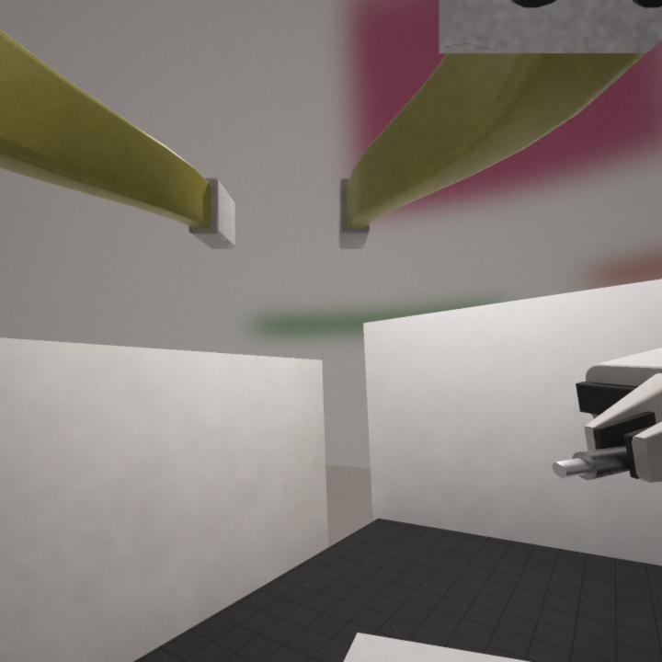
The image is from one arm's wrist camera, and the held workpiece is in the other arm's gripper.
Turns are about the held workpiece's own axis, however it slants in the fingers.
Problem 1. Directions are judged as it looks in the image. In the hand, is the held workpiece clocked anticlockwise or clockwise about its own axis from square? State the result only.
Clockwise
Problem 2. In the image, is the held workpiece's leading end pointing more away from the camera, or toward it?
Toward
